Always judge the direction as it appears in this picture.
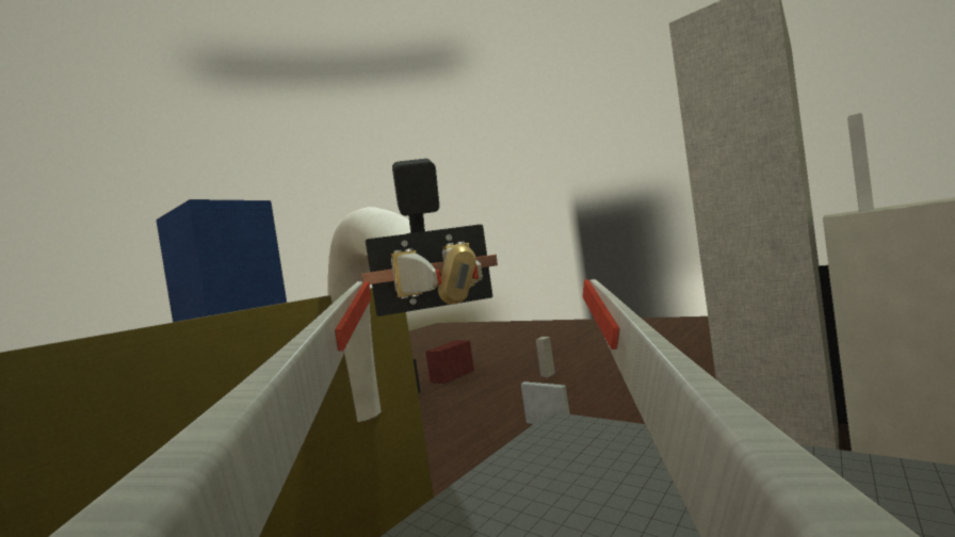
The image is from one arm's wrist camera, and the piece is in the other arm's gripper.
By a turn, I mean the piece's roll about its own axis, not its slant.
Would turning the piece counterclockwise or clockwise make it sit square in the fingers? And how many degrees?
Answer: counterclockwise, 23°

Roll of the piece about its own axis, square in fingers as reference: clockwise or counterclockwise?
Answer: clockwise
